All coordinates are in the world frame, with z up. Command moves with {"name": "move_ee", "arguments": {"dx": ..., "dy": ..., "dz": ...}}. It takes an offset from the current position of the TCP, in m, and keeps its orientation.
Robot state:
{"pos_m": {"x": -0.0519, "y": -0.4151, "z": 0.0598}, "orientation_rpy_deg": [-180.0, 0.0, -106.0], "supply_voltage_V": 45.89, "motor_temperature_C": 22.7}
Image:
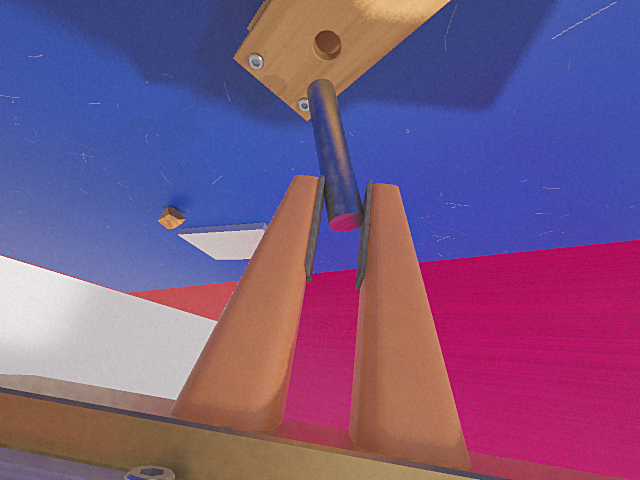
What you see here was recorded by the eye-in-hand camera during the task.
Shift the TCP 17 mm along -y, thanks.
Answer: {"name": "move_ee", "arguments": {"dx": 0.0000, "dy": -0.0170, "dz": 0.0000}}

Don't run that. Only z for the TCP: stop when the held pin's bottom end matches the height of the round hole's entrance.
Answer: {"name": "move_ee", "arguments": {"dx": 0.0000, "dy": 0.0000, "dz": -0.0143}}
